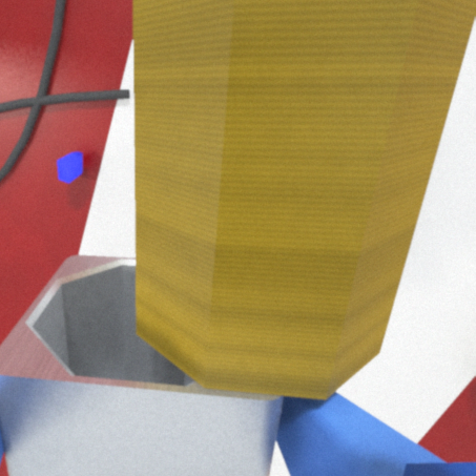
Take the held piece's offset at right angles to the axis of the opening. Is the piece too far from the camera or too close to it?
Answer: Too close to the camera, by 1.1 mm.

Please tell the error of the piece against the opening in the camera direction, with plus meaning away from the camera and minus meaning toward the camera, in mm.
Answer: -1.1 mm

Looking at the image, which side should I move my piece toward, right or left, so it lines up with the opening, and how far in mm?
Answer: Left, 18.6 mm

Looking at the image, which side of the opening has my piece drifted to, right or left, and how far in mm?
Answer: Right, 18.6 mm

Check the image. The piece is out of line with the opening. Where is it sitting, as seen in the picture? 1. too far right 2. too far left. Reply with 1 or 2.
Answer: 1
